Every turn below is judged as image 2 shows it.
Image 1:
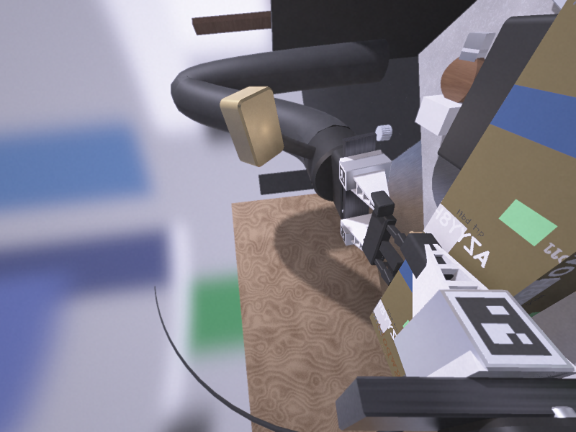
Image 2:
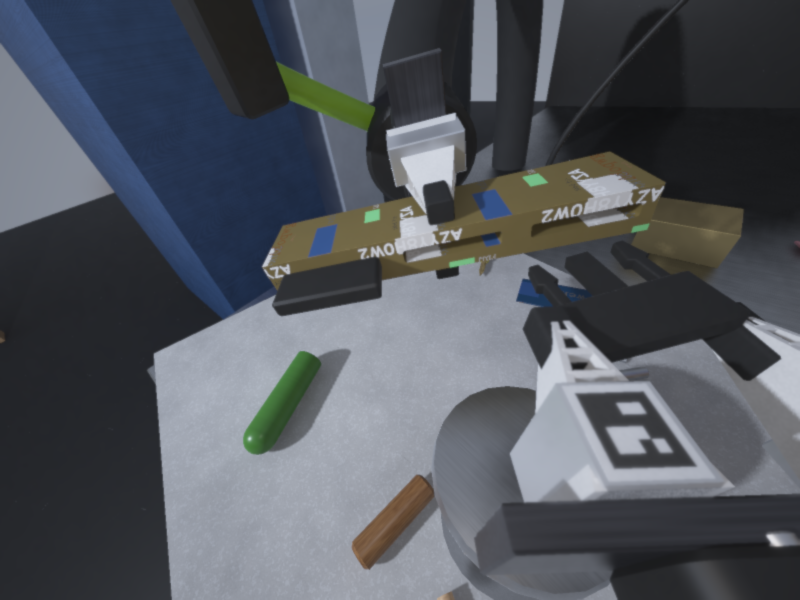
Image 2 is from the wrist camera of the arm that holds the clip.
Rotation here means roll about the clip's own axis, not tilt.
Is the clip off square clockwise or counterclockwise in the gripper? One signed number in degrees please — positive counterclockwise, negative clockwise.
13.0

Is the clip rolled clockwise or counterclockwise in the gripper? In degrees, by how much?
13.0° counterclockwise

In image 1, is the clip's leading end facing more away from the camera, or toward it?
Toward
